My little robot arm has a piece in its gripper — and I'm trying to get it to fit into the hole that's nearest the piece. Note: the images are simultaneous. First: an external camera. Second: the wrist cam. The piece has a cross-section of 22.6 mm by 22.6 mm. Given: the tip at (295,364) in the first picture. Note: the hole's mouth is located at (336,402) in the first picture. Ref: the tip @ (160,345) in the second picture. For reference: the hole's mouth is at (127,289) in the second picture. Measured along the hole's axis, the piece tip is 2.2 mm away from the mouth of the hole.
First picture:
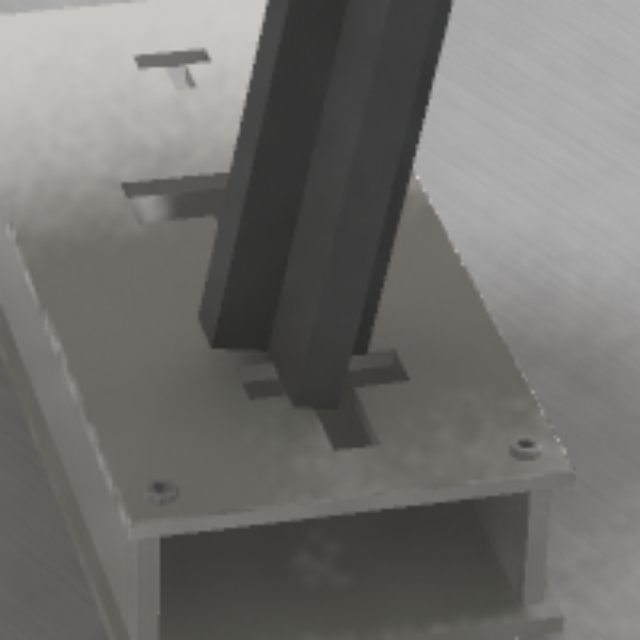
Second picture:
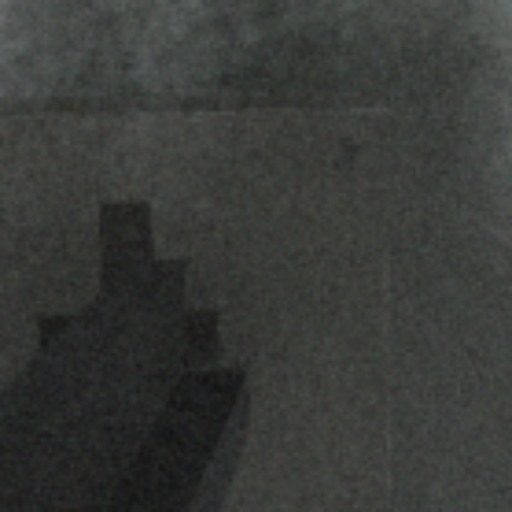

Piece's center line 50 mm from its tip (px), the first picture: (371,40)
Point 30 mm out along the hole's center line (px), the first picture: (343,212)
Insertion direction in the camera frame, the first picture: [-0.04, 0.79, 0.61]
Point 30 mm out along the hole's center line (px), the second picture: (119,350)
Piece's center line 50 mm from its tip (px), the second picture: (61,489)
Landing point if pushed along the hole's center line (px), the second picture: (161,341)
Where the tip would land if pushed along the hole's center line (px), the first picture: (294,378)
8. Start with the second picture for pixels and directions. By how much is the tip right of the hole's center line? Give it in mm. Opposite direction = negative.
4.0
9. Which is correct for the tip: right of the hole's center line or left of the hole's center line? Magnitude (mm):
Right, 4.0 mm
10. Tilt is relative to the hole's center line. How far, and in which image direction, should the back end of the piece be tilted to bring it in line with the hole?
10° to the right
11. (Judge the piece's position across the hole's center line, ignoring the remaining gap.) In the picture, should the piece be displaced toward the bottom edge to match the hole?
No
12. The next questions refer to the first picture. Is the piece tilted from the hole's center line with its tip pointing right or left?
Left
